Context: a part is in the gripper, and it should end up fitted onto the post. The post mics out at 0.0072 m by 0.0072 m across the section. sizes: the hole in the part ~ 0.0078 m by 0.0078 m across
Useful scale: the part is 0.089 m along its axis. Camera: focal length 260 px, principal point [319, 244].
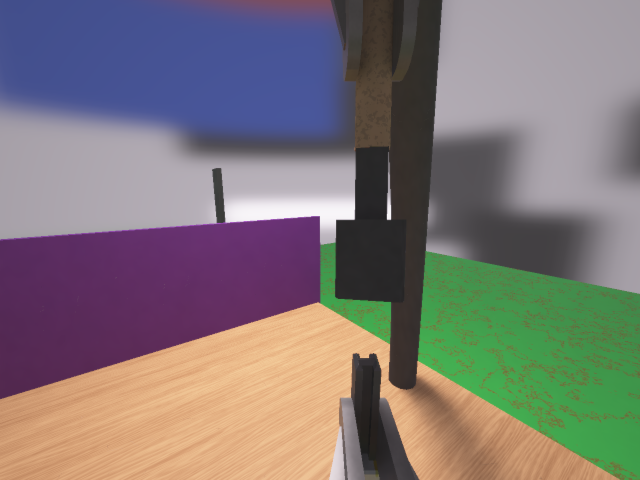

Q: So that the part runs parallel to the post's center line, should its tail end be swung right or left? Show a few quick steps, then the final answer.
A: Leading end at [369, 292]
50 mm back along its center line: [372, 127]
If it were straight, that would be at [378, 117]
The difference has a component of 5.2 px left
At about 3.64 px/mm, that's 5.2 / 3.64 = 1.4 mm
Its tail end leans asin(1.4 / 50) = 2° that way, so its leading end points right
=> Right
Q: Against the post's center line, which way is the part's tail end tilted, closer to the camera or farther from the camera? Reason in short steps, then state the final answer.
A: If it were straight, the part would be seen about 66° from end-on
It's seen about 76° from end-on
Its tail end leans 76 - 66 = 10° farther from the camera, so its leading end points closer to the camera
=> Farther
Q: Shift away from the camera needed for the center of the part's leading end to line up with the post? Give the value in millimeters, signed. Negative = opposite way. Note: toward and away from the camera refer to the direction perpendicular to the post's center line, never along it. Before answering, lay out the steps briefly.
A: Leading end at [369, 292], post at [366, 358]
Gap along the axis ≈ 16.2 mm
Pushed straight on, it lands at [366, 339]
Its miss has a component of 19.7 px farther from the camera
Scale that way ≈ 2.01 px/mm
Offset = 19.7 / 2.01 = 9.8 mm
=> -9.8
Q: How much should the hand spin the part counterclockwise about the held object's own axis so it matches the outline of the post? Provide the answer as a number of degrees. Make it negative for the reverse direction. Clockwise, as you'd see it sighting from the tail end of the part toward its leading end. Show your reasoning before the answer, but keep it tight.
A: Across its leading end, its midline runs from [338, 290] to [401, 294]
Matched to the post, that would run from [338, 292] to [399, 293]
So it's rolled about 12° clockwise
=> +12
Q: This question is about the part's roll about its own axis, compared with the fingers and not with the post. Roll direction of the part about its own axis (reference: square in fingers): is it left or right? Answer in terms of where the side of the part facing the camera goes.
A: Left
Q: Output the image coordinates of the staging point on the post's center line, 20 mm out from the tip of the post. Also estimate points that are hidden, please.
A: [369, 294]
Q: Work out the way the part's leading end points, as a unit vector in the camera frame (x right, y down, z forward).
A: [-0.01, 1.00, 0.06]
